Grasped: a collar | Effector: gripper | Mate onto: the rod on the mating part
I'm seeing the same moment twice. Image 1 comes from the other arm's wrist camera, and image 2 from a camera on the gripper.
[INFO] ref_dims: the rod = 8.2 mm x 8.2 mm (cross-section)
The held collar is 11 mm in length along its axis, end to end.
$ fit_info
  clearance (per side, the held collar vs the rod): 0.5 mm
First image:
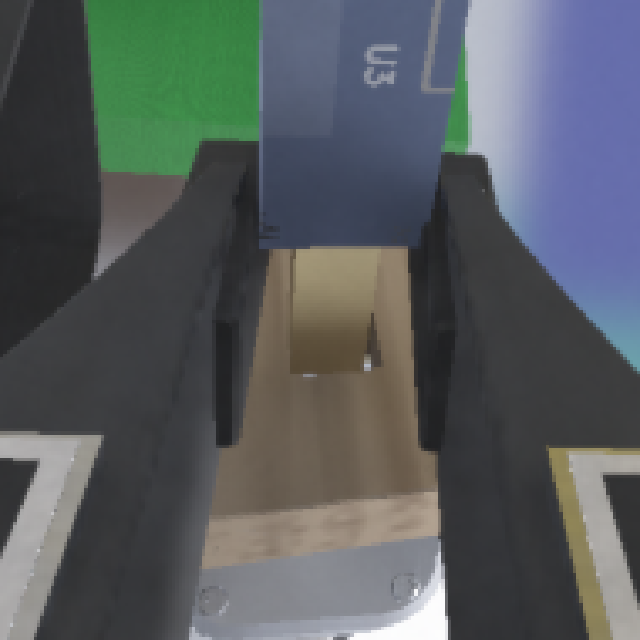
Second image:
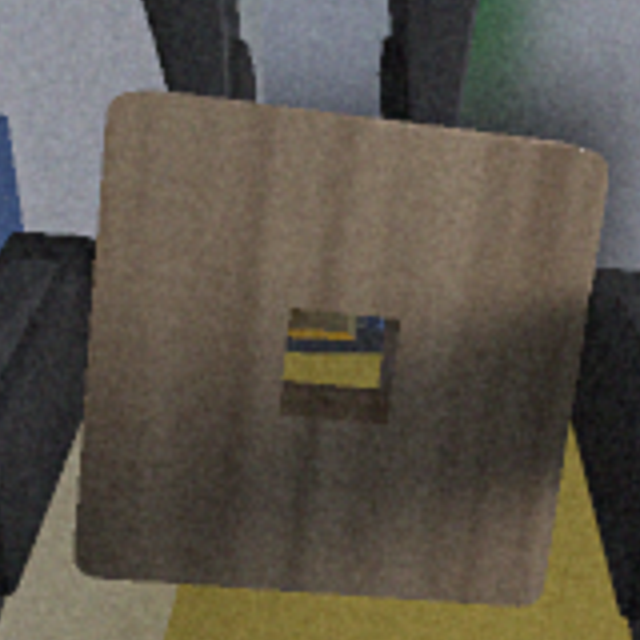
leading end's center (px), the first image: (338, 338)
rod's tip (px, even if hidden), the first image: (324, 348)
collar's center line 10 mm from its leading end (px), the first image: (337, 384)
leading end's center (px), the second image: (334, 336)
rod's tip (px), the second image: (315, 298)
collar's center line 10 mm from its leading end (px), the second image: (338, 362)
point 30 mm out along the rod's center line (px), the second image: (302, 366)
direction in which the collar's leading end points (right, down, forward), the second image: [-0.12, -0.21, 0.97]
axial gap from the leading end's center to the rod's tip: 3 mm
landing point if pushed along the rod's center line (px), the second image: (335, 331)
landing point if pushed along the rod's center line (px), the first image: (339, 325)
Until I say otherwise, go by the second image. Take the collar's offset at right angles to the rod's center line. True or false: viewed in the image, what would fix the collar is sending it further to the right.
False
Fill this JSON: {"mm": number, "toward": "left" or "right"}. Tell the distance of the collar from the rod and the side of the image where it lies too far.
{"mm": 2, "toward": "right"}
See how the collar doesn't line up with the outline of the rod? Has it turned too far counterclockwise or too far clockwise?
clockwise
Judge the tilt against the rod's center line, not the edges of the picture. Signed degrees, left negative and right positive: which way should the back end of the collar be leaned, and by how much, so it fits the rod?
-2.9°
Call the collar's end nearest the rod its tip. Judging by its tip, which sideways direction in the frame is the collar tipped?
Left
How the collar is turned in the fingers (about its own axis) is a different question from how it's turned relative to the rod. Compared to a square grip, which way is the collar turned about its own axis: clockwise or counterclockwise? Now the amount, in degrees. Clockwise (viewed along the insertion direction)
clockwise, 3.3°
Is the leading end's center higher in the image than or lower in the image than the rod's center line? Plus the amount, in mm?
lower, 3 mm
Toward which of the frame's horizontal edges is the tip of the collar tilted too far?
Toward the top edge
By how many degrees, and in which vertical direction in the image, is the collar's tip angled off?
1.9° up
